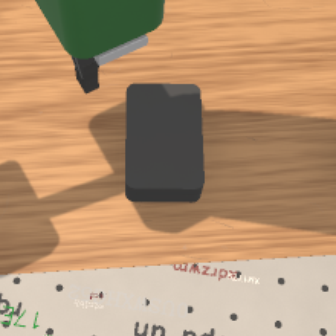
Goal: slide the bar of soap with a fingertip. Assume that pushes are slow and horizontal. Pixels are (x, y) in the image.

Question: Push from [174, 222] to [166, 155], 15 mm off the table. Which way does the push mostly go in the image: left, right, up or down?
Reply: up

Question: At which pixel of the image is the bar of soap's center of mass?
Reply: [163, 142]

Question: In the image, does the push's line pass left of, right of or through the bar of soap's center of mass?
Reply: Through it

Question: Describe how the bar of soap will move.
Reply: It slides along with almost no turn.
